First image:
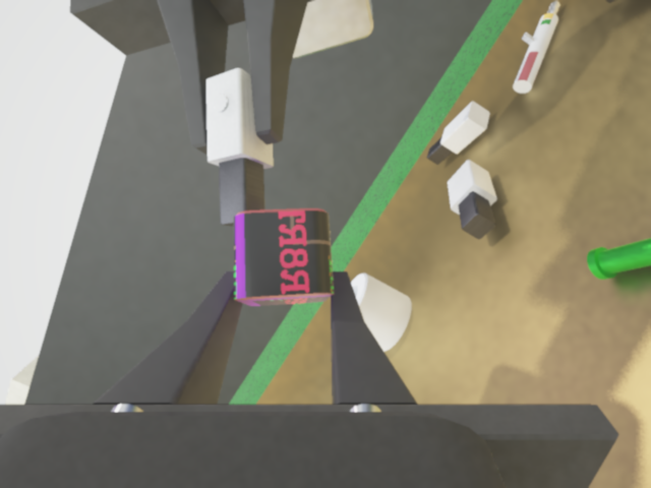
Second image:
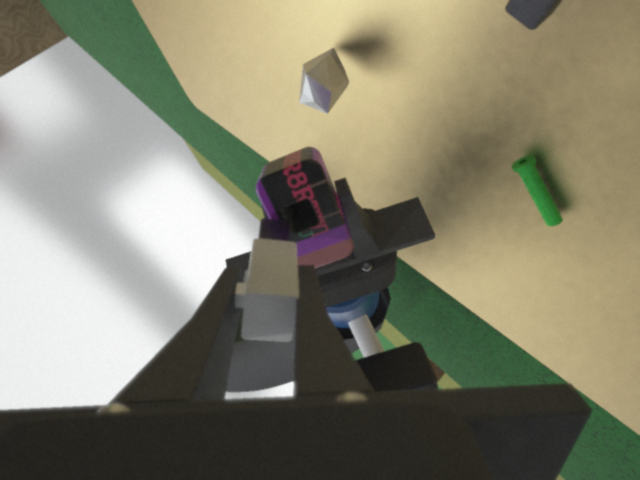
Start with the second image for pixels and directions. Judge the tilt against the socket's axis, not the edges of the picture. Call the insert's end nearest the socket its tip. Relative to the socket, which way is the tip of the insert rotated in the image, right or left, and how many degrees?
Left, 4.2 degrees

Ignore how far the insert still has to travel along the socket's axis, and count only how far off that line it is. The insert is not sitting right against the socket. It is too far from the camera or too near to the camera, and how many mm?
Too far from the camera, by 6.2 mm.

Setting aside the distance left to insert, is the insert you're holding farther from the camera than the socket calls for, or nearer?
Farther

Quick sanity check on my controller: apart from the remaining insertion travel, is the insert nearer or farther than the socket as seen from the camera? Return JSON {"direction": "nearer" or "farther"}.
{"direction": "farther"}

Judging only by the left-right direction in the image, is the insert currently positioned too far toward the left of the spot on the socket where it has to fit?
Yes

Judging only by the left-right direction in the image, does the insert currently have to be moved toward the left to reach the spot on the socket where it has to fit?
No

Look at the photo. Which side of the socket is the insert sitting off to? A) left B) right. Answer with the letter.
A

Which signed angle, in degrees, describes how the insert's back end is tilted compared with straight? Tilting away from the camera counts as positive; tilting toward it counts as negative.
+6.0°

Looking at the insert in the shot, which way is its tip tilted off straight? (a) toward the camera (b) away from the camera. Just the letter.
a

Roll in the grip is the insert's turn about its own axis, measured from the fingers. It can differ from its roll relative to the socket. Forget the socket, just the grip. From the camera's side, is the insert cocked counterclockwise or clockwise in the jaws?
clockwise

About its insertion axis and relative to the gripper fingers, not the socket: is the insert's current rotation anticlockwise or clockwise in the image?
clockwise

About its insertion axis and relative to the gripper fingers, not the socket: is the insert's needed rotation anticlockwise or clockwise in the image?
anticlockwise

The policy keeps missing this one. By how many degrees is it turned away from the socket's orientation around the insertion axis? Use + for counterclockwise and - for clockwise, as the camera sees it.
-31.3°

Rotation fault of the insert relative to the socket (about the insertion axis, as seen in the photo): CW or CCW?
CW
